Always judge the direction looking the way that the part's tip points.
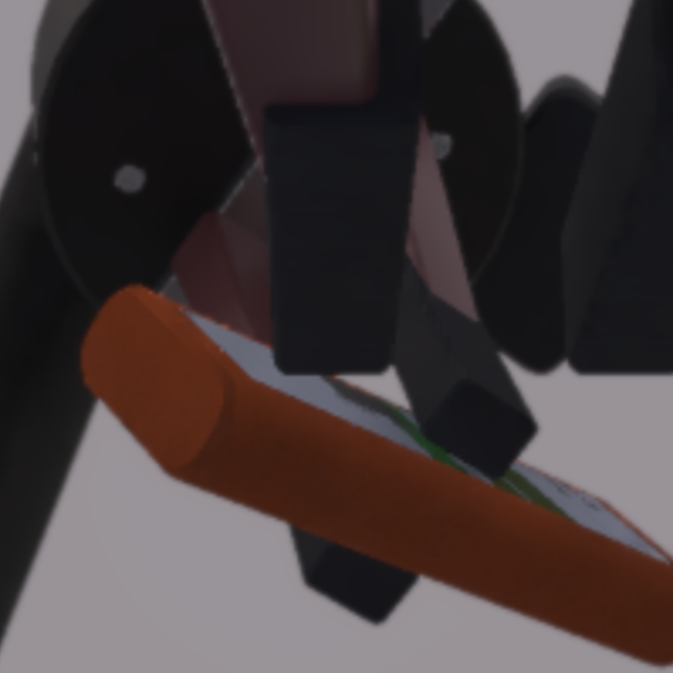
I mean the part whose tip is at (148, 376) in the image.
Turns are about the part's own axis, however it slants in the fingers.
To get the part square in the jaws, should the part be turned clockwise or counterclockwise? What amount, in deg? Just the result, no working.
counterclockwise, 8°
